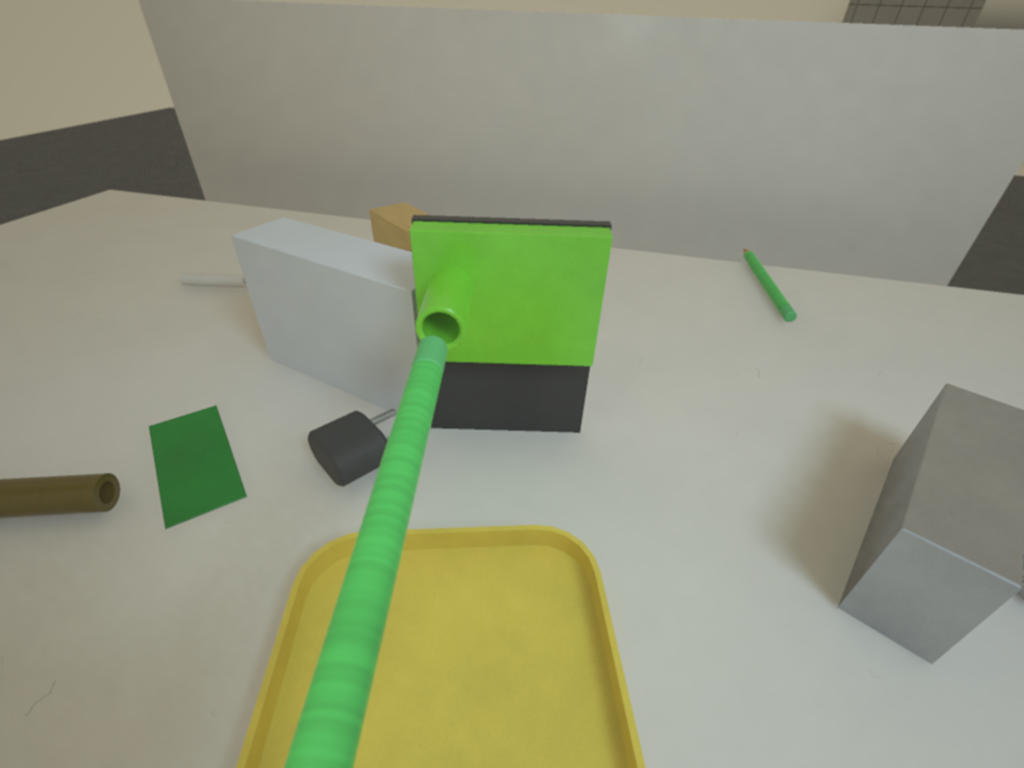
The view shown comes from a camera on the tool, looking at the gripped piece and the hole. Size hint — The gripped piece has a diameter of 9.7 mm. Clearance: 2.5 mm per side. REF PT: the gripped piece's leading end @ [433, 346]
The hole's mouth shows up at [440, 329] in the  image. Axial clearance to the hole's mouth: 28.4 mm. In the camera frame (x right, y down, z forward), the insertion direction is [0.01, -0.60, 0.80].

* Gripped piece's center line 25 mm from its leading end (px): [420, 393]
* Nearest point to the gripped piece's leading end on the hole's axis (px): [429, 372]
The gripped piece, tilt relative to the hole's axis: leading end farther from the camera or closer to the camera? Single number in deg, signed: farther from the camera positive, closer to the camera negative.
0.2
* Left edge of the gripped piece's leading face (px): [421, 343]
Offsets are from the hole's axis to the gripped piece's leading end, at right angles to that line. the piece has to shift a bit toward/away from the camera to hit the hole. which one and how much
away, 10.8 mm
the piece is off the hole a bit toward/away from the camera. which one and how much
toward, 10.8 mm
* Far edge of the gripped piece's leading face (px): [431, 356]
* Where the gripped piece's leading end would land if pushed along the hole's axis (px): [443, 305]
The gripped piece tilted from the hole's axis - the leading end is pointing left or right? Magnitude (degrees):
0.5 degrees right
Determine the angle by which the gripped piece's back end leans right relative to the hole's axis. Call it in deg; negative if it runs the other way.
-0.5
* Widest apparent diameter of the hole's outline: 38 px
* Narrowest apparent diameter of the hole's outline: 32 px
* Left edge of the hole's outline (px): [421, 325]
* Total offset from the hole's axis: 0.0108 m
